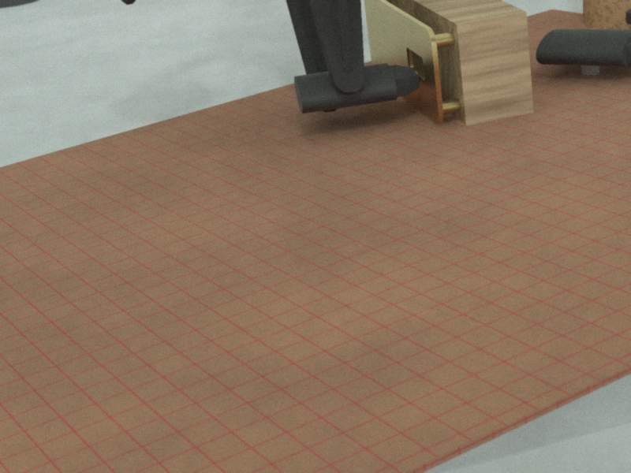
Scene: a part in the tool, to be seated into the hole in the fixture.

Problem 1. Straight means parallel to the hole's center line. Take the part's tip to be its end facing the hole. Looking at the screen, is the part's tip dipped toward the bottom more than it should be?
Yes
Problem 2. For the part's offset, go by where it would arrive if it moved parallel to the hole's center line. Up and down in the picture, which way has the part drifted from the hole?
Down
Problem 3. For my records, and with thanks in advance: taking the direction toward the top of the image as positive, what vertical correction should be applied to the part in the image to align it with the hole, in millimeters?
+5 mm
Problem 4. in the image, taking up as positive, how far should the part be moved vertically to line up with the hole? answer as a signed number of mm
+5 mm
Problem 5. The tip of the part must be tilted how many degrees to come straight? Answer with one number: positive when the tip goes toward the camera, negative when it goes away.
-6.1°
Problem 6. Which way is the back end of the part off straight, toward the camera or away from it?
Away from the camera, by 6.1°.
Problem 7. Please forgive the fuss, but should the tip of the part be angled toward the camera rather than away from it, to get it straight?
No
